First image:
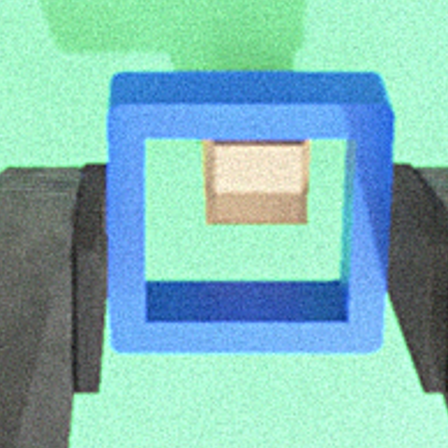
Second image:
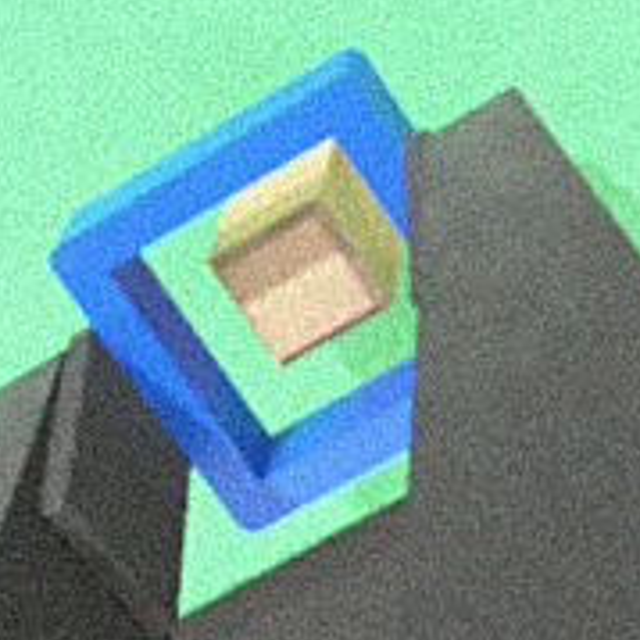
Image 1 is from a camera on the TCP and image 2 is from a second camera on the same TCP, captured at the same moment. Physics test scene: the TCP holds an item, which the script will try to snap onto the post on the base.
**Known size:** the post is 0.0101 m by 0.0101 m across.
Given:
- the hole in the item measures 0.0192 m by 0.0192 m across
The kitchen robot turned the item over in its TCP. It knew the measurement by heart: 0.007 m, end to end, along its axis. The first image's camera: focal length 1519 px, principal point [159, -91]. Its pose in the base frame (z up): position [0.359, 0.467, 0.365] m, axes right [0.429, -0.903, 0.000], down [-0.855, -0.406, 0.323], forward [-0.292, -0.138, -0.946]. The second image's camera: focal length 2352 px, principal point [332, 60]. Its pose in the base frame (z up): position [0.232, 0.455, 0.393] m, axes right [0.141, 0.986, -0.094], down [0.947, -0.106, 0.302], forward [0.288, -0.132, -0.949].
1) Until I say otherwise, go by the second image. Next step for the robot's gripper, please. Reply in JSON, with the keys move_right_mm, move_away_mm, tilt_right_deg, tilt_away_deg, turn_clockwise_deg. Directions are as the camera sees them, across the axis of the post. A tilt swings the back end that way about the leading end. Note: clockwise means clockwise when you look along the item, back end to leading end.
{"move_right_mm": -0.3, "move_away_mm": 1.6, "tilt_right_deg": 0, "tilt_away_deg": 0, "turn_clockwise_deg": 0}

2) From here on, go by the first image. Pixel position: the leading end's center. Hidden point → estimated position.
[244, 192]

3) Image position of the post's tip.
[258, 184]

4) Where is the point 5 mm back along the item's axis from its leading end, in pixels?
[247, 219]

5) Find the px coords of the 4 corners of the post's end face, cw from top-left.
[216, 146], [301, 146], [299, 221], [215, 221]

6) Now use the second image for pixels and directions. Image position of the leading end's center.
[306, 272]

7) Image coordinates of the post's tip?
[297, 288]

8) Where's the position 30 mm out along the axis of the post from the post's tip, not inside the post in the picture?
[244, 480]

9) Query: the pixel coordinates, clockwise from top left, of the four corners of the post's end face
[220, 271], [312, 216], [374, 306], [282, 359]

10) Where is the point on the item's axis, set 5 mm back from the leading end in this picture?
[298, 299]

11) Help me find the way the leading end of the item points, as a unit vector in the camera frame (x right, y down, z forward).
[0.10, -0.31, 0.95]

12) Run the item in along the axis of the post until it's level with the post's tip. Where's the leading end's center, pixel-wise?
[306, 271]

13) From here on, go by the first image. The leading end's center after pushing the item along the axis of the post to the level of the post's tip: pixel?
[244, 191]
